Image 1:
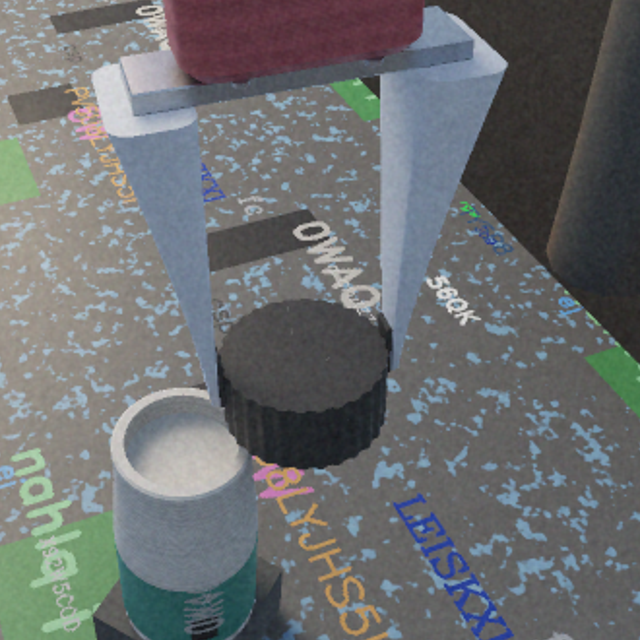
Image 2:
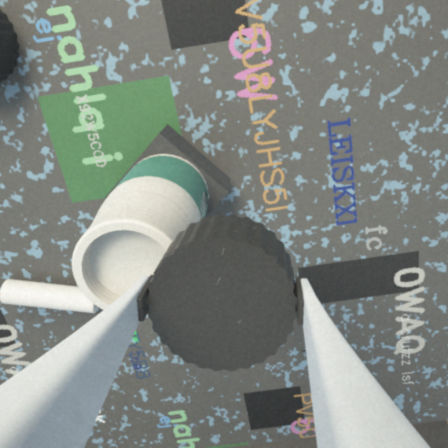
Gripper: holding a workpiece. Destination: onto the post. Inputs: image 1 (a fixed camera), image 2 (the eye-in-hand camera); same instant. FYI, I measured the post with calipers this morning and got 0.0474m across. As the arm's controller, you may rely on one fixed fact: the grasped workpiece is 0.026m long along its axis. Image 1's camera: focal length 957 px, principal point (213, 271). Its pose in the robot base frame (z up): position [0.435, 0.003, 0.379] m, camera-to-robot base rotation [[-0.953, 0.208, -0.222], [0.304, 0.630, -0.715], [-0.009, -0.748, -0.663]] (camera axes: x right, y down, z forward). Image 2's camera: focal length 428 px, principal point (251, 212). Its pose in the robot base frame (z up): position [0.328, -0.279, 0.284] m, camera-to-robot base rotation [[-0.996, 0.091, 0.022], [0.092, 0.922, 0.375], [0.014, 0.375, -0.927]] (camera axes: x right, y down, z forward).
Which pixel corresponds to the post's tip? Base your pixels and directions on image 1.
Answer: (181, 439)
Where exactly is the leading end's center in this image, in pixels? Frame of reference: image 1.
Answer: (304, 408)
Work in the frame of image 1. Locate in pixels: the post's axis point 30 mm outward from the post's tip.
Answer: (178, 378)
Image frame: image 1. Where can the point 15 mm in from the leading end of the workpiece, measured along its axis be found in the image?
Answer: (303, 375)
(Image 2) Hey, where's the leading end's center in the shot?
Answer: (227, 275)
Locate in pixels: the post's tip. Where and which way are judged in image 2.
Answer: (128, 271)
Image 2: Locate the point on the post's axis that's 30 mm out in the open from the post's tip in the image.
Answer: (106, 314)
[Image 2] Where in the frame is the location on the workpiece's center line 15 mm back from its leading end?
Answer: (224, 293)
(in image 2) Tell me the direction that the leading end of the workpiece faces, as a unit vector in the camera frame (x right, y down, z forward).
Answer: [0.04, -0.30, 0.95]
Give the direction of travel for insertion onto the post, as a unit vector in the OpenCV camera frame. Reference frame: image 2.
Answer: [-0.01, -0.38, 0.93]
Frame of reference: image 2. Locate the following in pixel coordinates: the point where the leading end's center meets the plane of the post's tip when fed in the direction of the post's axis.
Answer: (228, 270)
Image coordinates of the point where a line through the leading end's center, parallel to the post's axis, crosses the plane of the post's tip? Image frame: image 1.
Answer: (303, 416)
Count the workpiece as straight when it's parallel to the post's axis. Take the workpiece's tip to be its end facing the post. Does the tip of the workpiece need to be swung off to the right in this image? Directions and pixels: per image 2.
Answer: No.
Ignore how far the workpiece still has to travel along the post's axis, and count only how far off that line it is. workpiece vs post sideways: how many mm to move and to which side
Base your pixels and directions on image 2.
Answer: 40 mm, left
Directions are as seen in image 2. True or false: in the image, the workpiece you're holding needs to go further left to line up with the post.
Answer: True
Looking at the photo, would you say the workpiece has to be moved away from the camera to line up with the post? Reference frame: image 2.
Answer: Yes
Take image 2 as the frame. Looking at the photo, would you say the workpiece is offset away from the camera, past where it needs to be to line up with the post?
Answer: No
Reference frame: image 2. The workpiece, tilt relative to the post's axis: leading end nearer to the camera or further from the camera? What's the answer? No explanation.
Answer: Further
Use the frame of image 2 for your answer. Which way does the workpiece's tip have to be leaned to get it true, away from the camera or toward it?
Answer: Toward
